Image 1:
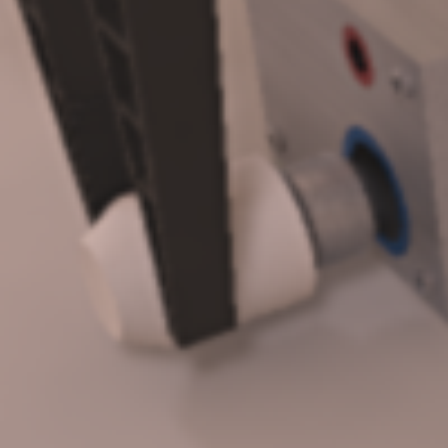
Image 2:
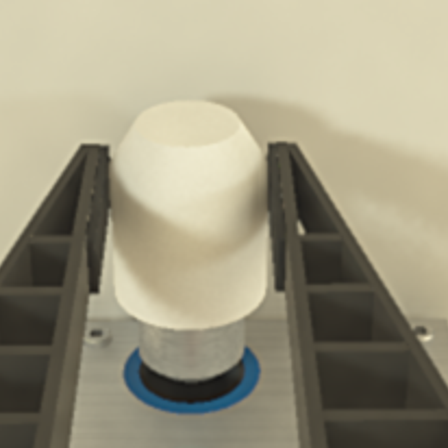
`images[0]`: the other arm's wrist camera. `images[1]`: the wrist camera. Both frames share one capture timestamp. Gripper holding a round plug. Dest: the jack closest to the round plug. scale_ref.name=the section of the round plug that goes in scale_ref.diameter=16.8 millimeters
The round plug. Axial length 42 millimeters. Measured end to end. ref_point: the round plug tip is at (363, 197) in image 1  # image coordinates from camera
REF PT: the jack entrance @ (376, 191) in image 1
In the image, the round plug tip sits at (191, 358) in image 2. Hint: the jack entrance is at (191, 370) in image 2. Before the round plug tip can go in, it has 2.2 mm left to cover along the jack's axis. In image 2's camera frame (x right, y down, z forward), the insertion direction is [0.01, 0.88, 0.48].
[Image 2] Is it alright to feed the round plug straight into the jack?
Yes. It's lined up and straight, so slide it straight in.
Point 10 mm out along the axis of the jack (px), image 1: (317, 212)
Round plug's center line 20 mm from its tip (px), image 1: (242, 239)
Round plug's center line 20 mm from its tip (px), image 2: (189, 252)
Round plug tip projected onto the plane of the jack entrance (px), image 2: (191, 369)
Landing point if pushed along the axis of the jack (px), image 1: (376, 192)
